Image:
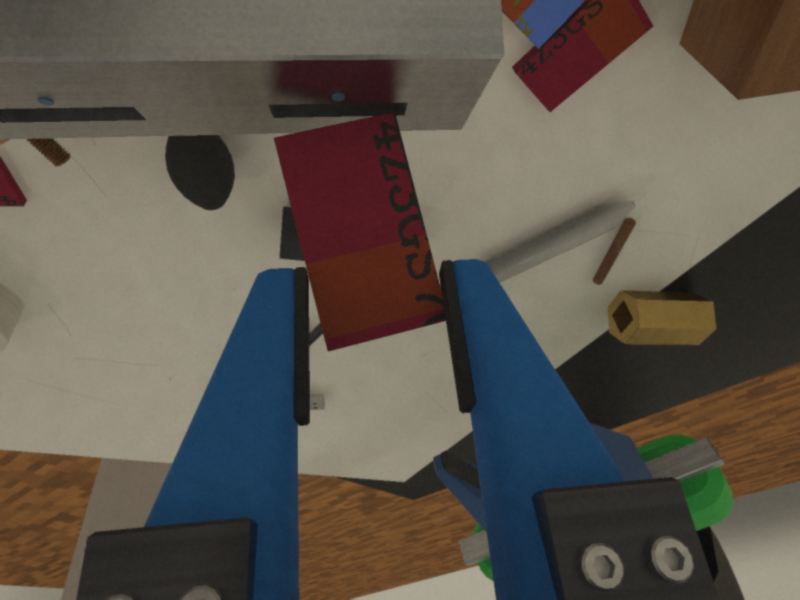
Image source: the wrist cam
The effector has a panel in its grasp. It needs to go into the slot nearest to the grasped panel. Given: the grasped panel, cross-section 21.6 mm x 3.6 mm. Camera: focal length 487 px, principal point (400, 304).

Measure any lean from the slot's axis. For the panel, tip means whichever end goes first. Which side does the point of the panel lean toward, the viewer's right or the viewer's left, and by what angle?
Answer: The viewer's left, 11.1°
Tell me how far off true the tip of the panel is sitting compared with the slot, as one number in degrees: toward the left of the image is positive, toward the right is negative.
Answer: 11.1°
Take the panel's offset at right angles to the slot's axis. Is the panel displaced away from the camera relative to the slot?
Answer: Yes
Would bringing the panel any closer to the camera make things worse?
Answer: No
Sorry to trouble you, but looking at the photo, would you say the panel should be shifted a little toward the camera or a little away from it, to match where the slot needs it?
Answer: toward
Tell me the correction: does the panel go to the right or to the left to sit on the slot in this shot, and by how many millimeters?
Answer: To the right, 0.9 millimeters
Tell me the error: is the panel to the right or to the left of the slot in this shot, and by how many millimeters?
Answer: To the left, 0.9 millimeters
